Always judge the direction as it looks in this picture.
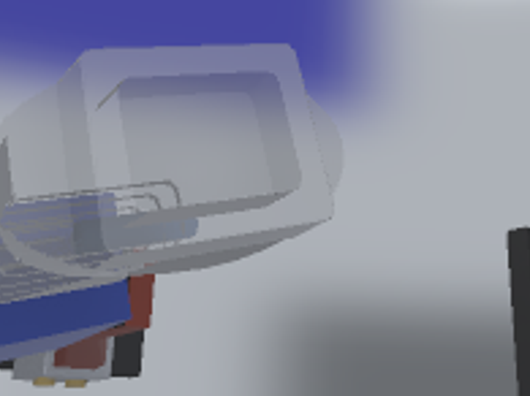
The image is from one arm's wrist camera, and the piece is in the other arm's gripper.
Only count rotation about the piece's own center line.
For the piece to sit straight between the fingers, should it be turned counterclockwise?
no

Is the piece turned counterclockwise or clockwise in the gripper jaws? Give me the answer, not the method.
counterclockwise
